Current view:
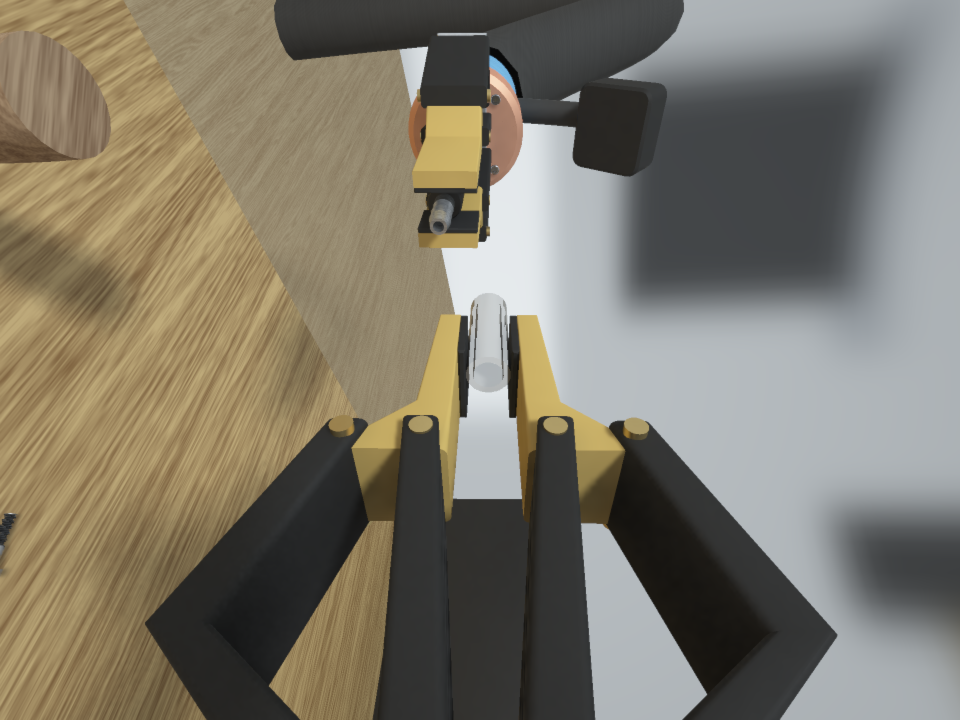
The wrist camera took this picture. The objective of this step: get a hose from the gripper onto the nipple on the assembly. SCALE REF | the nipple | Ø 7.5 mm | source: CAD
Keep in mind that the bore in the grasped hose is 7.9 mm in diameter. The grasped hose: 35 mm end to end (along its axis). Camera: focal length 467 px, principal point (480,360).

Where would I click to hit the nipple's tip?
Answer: (438,226)

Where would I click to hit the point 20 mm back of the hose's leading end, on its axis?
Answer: (488,343)

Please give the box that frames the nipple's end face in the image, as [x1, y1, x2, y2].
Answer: [429, 218, 447, 234]

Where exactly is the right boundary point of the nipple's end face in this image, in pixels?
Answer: (447,228)

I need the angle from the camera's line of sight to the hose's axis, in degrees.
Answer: 29°

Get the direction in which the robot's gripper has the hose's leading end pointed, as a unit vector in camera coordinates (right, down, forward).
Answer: [0.02, -0.58, 0.82]

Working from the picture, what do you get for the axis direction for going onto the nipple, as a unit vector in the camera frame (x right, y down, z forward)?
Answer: [0.04, -0.63, 0.77]

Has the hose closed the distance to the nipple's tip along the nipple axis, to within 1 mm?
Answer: no

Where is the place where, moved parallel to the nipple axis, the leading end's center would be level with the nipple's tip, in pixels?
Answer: (490,272)

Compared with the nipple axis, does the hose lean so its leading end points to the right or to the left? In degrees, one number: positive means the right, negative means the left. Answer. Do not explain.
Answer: -1

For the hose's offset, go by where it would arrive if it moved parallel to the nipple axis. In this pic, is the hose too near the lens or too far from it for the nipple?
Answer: Too far

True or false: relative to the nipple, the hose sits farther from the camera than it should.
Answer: True

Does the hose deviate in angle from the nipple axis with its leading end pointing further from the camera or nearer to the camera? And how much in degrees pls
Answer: further, 4°

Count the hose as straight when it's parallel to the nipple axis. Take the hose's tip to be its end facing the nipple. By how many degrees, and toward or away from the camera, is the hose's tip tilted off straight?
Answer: 4 degrees, away from the camera.
